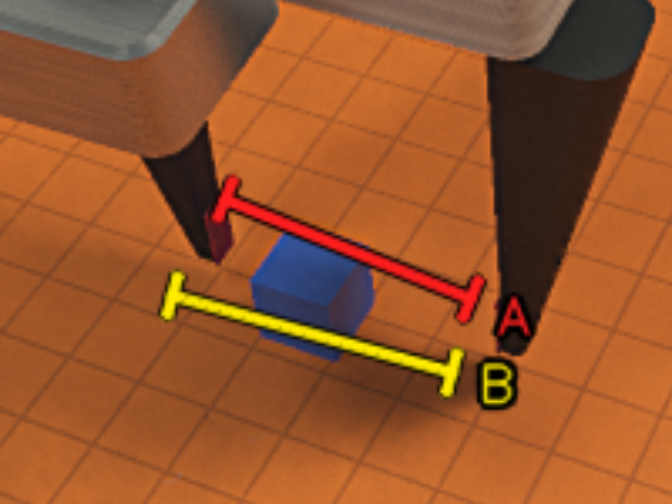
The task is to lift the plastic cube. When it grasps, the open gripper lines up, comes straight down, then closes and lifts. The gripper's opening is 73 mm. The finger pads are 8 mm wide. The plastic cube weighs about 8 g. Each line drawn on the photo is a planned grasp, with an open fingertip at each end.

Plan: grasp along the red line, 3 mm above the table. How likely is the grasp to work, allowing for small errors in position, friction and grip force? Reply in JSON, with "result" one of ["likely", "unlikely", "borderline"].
{"result": "unlikely"}
